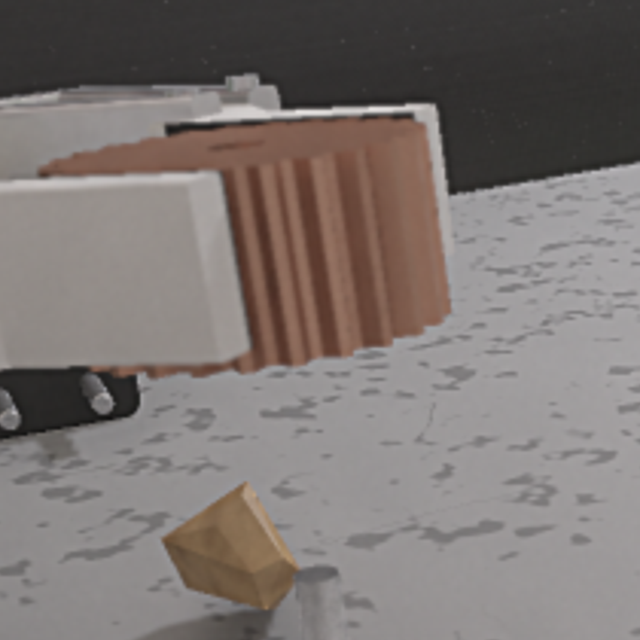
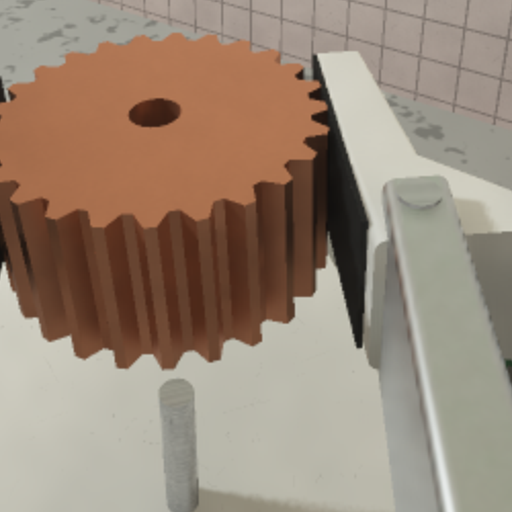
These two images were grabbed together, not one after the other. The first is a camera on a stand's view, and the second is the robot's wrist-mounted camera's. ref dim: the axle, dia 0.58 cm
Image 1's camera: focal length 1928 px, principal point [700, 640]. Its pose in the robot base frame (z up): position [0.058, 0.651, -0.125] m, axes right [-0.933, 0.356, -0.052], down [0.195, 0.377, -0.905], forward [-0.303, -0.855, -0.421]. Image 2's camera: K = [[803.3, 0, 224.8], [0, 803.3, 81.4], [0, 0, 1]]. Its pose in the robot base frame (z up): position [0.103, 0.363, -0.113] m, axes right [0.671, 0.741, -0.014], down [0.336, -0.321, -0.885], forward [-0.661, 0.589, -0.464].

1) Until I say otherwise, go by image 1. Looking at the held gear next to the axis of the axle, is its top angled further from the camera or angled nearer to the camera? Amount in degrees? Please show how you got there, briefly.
Bottom at [266, 330]
20 mm back along its center line: [238, 163]
If it were straight, that would be at [241, 164]
The difference has a component of 1.9 px further from the camera
At about 1.55 px/mm, that's 1.9 / 1.55 = 1.2 mm
Its top leans asin(1.2 / 20) = 3° that way, so its bottom points nearer to the camera
Final answer: Further, 3°
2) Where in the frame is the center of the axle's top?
[315, 574]
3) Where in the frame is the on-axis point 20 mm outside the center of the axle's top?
[294, 425]
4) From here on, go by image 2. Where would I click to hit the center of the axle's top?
[176, 392]
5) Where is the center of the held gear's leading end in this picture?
[169, 241]
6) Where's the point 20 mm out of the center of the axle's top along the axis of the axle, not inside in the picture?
[170, 299]
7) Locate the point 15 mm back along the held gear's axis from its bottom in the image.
[159, 156]
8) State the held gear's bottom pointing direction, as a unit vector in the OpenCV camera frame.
[0.05, 0.86, 0.51]
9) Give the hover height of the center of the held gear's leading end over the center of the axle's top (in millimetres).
32.2 mm
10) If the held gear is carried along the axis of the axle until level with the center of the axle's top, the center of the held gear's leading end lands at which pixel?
[179, 399]
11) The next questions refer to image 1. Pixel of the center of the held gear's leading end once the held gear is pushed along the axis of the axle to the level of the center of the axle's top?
[303, 574]
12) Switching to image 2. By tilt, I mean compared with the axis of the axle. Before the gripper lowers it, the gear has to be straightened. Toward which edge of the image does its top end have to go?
Right
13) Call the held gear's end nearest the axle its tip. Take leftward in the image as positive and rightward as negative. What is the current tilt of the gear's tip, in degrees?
-2°
